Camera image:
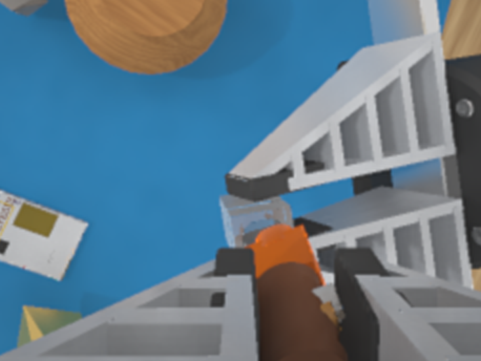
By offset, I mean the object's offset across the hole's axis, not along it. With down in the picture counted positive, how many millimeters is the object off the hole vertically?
-1 mm
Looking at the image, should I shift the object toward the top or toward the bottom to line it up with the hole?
Shift it toward the bottom of the image.
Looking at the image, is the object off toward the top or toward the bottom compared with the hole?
It's off toward the top of the image.
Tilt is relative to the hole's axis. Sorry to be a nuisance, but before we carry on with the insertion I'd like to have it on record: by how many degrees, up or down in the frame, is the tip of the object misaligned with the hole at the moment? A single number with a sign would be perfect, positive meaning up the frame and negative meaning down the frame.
+4°
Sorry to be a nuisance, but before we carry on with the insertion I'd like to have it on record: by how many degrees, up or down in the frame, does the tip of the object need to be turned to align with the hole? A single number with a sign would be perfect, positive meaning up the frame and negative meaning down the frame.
-4°
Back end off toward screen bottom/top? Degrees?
Toward screen bottom, 4°
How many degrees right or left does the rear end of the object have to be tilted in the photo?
8° right.
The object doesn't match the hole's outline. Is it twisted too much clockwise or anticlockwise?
anticlockwise
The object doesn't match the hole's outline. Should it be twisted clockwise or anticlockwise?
clockwise
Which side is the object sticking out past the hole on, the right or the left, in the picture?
right
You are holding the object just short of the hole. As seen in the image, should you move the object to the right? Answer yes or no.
No
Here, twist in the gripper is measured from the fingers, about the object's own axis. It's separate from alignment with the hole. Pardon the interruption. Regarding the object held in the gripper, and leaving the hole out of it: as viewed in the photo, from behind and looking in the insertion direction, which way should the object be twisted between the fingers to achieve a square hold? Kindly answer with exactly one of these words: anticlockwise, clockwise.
clockwise
